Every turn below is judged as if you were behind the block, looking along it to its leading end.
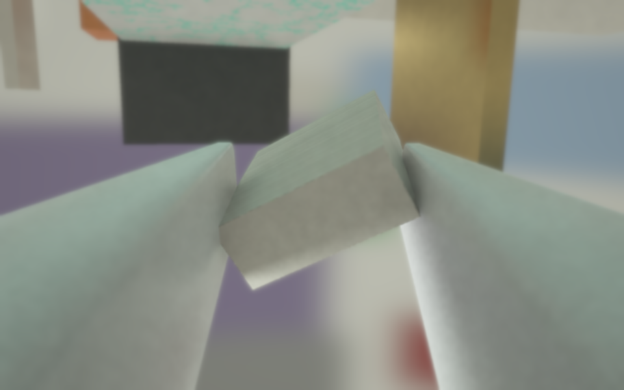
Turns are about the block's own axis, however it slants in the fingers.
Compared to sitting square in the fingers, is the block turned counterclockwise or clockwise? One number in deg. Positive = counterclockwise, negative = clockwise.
29.4
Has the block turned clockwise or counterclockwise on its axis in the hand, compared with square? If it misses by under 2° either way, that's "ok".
counterclockwise
